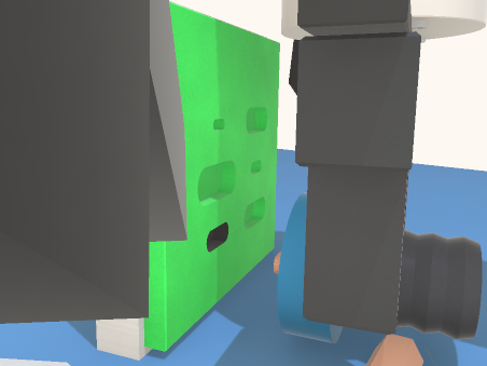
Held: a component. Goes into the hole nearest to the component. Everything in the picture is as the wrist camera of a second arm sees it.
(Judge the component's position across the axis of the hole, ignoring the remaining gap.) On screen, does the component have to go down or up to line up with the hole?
Up
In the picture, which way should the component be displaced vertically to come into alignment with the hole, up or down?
Up
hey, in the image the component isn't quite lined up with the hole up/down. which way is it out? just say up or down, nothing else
down
